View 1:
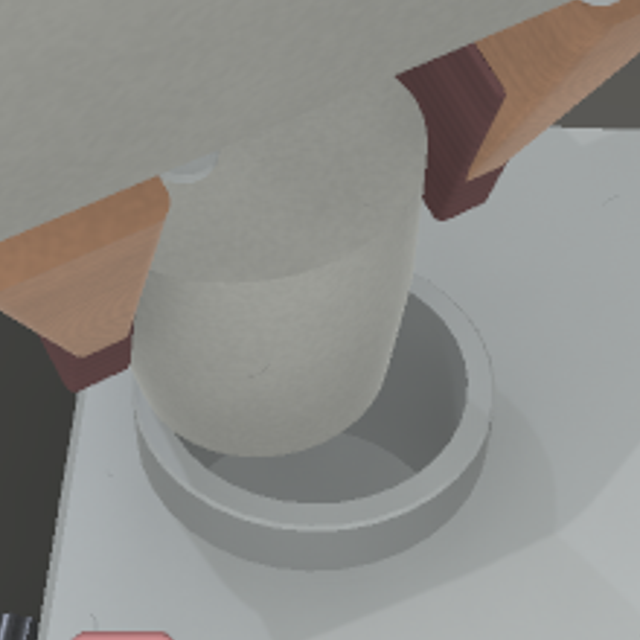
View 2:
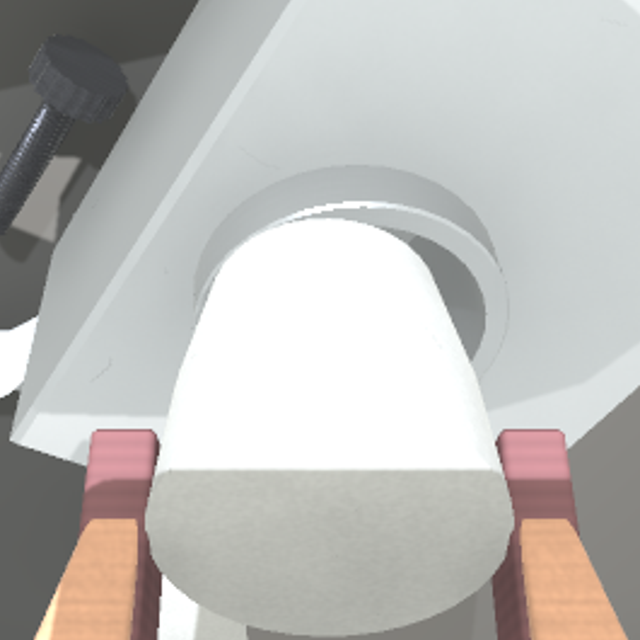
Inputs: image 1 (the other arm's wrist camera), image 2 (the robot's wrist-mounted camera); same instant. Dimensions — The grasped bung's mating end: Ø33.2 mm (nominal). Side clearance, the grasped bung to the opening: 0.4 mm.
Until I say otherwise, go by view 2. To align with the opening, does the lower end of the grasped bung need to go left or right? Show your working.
Leading end at [323, 310], opening at [352, 333]
Gap along the axis ≈ 1.0 mm
Pushed straight in, it lands at [323, 304]
Its miss has a component of 25.2 px left
Scale that way ≈ 8.03 px/mm
Offset = 25.2 / 8.03 = 3.1 mm
Final answer: Right
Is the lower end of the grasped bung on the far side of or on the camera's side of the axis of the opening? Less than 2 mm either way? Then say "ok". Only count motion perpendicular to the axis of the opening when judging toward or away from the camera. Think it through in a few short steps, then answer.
View 2: leading end at [323, 310], opening at [352, 333]
View 1: leading end at [263, 353], opening at [315, 376]
Let g be the gap along the axis, d the offset away from view 2's camera, and s the offset to the right in view 2
s ≈ -3.1 mm
In view 2 it looks -3.2 mm out along the axis: 0.7 g + 0.72 d + 0.01 s = -3.2
In view 1 it looks 2.4 mm out along the axis: 0.63 g - 0.61 d + 0.48 s = 2.4
Solving: g = 1.0 mm, d = -5.4 mm
Final answer: Camera's side
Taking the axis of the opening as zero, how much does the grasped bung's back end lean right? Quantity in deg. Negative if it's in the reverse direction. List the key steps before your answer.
Leading end at [323, 310]
30 mm back along its center line: [328, 518]
If it were straight, that would be at [347, 518]
The difference has a component of 18.7 px left
At about 10.26 px/mm, that's 18.7 / 10.26 = 1.8 mm
Its back end leans asin(1.8 / 30) = 3° that way, so its leading end points right
Final answer: -3
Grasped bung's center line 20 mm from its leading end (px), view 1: [251, 230]
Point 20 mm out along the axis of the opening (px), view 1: [318, 250]
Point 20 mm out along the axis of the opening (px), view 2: [370, 459]
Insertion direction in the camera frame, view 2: [-0.06, -0.61, 0.79]
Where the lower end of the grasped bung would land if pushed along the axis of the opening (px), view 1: [263, 359]
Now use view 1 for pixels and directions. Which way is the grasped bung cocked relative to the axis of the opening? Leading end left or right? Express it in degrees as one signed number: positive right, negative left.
3
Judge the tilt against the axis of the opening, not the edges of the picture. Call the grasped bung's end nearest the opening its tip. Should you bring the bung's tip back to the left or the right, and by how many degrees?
The left, 3°
